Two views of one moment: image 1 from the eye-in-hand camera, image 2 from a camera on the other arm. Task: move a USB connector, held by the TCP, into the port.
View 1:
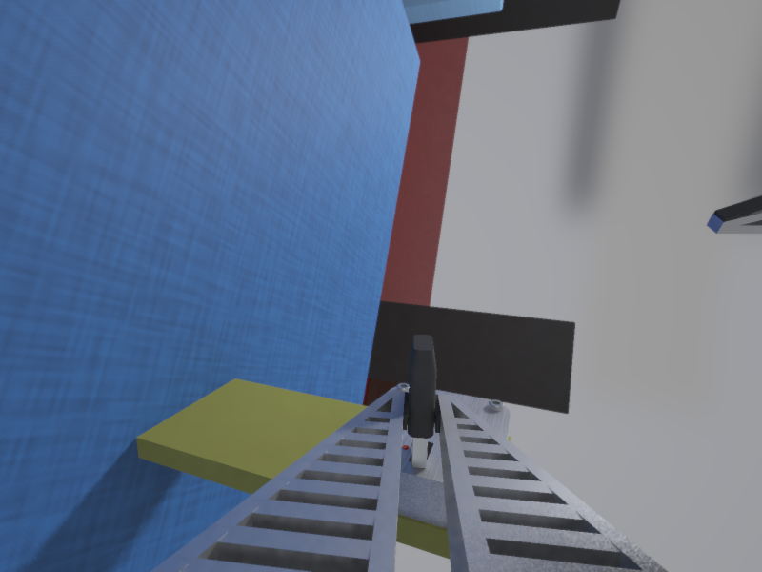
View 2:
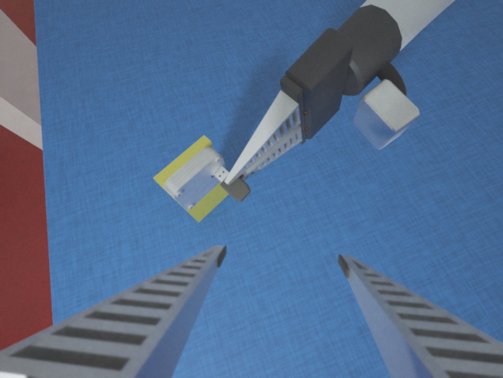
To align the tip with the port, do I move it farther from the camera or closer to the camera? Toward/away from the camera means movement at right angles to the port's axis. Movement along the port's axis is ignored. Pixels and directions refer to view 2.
Closer
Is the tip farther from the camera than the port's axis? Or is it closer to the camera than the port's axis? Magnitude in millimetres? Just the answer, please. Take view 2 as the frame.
0.7 mm farther
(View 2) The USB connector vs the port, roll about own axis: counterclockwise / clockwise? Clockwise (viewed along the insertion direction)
Counterclockwise
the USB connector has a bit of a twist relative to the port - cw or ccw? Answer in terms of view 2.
ccw
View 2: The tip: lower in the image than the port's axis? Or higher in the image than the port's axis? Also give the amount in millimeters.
2.9 mm higher
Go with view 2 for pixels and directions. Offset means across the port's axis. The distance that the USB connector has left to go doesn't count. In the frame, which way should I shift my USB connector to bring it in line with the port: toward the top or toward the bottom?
bottom
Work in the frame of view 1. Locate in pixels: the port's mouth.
(421, 451)
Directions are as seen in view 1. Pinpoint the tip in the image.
(418, 456)
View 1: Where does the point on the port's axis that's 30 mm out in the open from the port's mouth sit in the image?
(425, 365)
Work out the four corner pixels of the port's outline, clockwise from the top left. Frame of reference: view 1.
(419, 439), (434, 443), (424, 465), (408, 461)
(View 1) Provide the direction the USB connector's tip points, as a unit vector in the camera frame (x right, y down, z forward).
[-0.01, 0.98, 0.22]
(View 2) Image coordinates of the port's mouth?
(216, 172)
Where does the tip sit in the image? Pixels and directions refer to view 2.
(218, 170)
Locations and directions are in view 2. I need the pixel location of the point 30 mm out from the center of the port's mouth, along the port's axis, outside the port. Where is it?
(237, 192)
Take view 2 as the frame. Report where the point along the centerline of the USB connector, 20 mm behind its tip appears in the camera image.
(232, 183)
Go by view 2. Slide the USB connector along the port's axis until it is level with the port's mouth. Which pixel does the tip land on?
(218, 170)
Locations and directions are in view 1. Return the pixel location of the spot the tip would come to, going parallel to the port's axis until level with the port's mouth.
(418, 456)
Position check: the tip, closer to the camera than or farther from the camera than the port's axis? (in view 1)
Closer
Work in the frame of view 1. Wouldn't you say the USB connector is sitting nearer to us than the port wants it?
Yes
